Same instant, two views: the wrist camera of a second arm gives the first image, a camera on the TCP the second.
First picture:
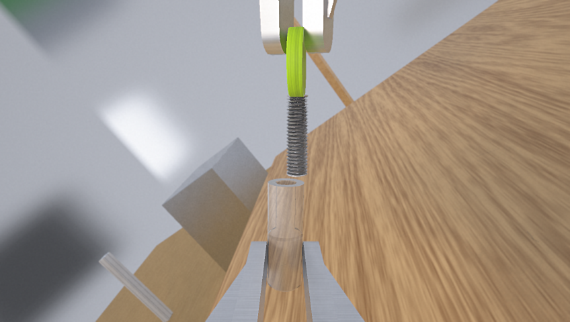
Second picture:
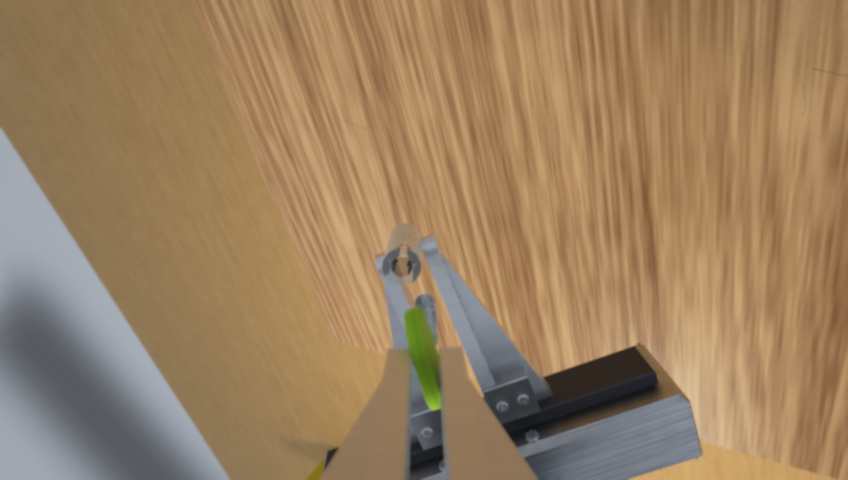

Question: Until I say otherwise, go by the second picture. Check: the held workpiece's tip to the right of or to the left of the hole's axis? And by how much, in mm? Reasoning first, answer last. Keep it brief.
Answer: Leading end at (425, 302), hole at (401, 267)
Gap along the axis ≈ 5.0 mm
Pushed straight in, it lands at (424, 296)
Its miss has a component of 24.6 px right
Scale that way ≈ 3.38 px/mm
Offset = 24.6 / 3.38 = 7.3 mm
=> Right, 7.3 mm

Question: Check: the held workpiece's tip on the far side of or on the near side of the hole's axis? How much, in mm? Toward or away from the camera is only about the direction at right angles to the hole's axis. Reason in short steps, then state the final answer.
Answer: The second picture: leading end at (425, 302), hole at (401, 267)
The first picture: leading end at (297, 174), hole at (286, 182)
Let g be the gap along the axis, d the offset away from the second picture's camera, and s the offset to the right in the second picture
s ≈ 7.3 mm
In the second picture it looks 9.3 mm out along the axis: 0.3 g + 0.95 d - 0.08 s = 9.3
In the first picture it looks 2.3 mm out along the axis: 0.97 g - 0.21 d - 0.1 s = 2.3
Solving: g = 5.0 mm, d = 8.8 mm
=> Far side, 8.8 mm

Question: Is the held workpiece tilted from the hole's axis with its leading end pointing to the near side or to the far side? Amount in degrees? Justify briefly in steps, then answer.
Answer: Leading end at (425, 302)
30 mm back along its center line: (426, 358)
If it were straight, that would be at (426, 351)
The difference has a component of 6.5 px to the far side
At about 4.0 px/mm, that's 6.5 / 4.0 = 1.6 mm
Its back end leans asin(1.6 / 30) = 3° that way, so its leading end points to the near side
=> Near side, 3°

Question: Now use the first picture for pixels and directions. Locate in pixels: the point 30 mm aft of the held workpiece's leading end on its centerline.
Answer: (297, 63)

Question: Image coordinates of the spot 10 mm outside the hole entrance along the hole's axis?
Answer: (286, 151)

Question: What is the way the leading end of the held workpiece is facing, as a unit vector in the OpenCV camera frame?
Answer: [0.00, 0.98, 0.22]

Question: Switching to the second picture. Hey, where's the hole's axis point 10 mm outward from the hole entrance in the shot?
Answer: (400, 278)

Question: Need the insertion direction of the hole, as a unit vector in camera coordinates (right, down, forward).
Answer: [-0.01, -0.25, 0.97]

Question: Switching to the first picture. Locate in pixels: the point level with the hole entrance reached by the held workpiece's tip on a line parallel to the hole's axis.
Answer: (296, 191)

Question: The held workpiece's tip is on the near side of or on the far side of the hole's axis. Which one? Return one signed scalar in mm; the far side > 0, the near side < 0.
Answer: -11.0

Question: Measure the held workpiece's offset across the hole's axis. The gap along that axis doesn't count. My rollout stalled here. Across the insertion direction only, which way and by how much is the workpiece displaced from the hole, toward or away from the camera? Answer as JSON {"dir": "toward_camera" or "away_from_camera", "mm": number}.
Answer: {"dir": "toward_camera", "mm": 11.0}

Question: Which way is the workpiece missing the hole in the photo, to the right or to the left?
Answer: It's missing it to the right.
